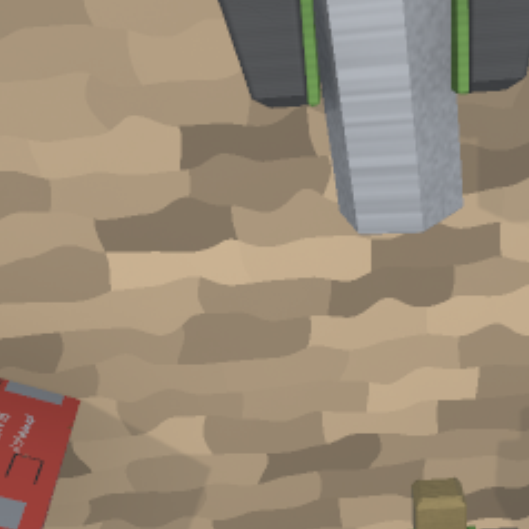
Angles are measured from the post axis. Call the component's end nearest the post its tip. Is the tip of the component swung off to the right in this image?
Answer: Yes.

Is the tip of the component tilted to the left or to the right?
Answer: The tip is tilted to the right.

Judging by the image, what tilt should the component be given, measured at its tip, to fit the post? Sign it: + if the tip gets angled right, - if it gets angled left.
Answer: -3°

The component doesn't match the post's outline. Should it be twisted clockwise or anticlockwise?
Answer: anticlockwise

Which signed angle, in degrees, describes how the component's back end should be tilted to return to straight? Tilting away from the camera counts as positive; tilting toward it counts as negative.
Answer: +10°

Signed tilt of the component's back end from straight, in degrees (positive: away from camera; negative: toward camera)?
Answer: -10°

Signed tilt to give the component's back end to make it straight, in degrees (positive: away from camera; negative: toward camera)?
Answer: +10°

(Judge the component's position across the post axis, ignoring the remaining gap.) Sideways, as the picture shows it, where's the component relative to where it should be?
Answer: Too far left

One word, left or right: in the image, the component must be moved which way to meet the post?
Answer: right

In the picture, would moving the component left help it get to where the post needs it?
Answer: No
